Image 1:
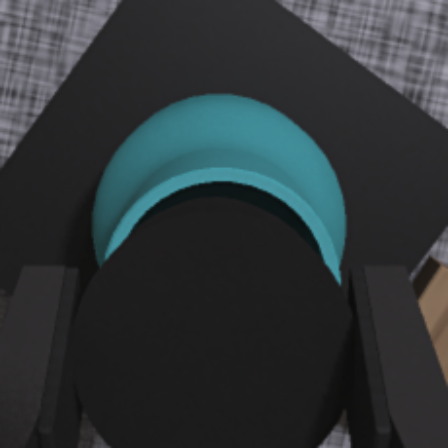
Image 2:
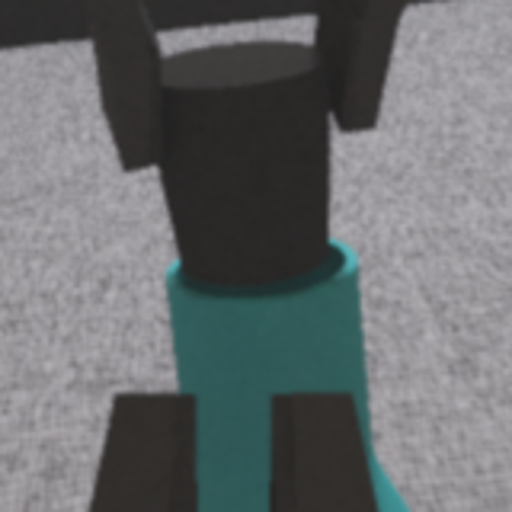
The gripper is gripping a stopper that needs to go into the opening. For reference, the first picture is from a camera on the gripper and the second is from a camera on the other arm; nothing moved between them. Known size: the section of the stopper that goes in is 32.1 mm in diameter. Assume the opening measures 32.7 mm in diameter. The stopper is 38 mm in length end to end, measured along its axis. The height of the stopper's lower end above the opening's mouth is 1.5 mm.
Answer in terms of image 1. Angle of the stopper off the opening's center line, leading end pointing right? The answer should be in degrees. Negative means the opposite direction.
0
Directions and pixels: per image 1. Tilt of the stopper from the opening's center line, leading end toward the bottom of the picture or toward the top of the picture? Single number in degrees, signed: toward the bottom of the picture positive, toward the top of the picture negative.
0
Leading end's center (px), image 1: [214, 288]
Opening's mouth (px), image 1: [220, 287]
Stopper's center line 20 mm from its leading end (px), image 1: [214, 319]
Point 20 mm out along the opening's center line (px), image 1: [221, 316]
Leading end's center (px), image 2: [254, 258]
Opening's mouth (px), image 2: [260, 265]
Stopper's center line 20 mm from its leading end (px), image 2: [244, 156]
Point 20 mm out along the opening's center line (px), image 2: [250, 163]
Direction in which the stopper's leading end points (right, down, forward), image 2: [0.10, 0.93, 0.34]
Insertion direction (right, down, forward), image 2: [0.10, 0.93, 0.34]
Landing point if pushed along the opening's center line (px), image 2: [255, 266]
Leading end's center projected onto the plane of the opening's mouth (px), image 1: [214, 286]
